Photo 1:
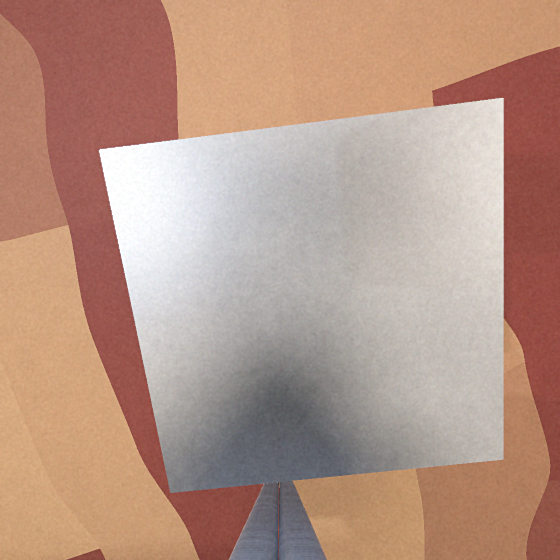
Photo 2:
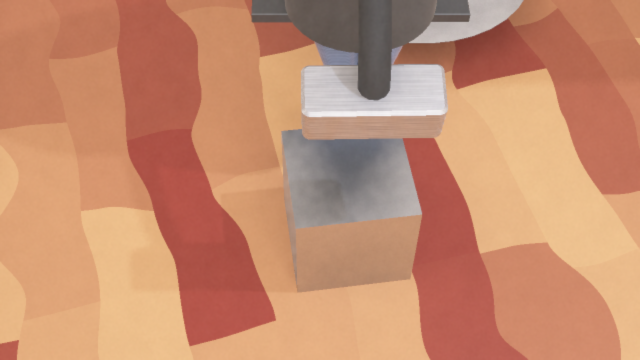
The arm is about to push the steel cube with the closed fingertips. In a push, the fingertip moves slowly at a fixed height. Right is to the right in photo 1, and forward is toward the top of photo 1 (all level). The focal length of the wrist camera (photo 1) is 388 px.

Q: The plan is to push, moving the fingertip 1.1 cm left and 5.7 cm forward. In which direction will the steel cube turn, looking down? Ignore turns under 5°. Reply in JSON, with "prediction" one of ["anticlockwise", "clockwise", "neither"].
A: {"prediction": "clockwise"}
